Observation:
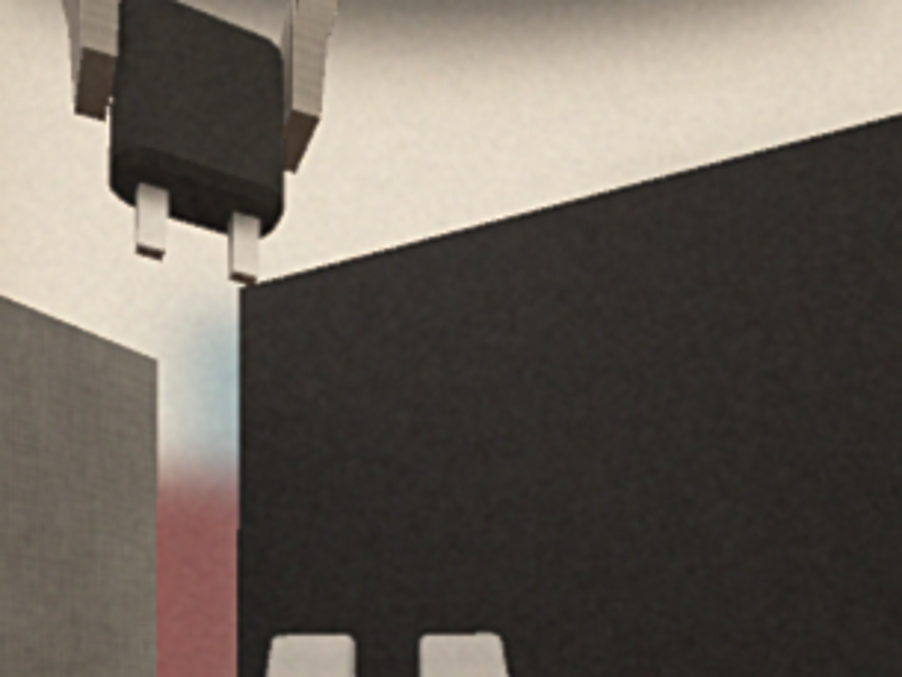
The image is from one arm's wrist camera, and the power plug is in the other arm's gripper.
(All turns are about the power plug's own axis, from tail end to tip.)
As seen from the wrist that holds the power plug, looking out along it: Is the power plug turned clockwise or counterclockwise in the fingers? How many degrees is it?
4° counterclockwise
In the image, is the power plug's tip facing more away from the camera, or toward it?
toward
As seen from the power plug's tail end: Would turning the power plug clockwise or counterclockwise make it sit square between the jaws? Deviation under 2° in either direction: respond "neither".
clockwise
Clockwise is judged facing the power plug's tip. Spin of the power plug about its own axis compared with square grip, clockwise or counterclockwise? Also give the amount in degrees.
4° clockwise
